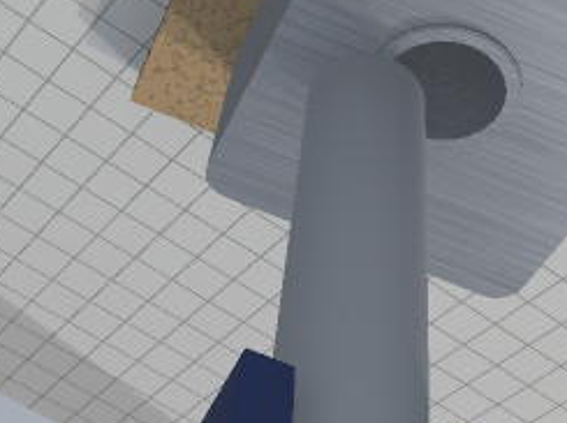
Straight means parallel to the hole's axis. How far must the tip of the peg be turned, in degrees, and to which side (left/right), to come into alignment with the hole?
1.7 degrees, right

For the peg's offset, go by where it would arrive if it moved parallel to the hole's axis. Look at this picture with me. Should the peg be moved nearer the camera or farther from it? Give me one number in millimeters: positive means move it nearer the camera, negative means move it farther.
+0.7 mm

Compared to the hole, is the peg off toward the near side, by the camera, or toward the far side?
Toward the far side, 0.7 mm.

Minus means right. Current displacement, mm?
10.8 mm

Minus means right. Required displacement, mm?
-10.8 mm

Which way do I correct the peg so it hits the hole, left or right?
right

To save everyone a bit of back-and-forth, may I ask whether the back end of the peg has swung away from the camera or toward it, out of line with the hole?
Toward
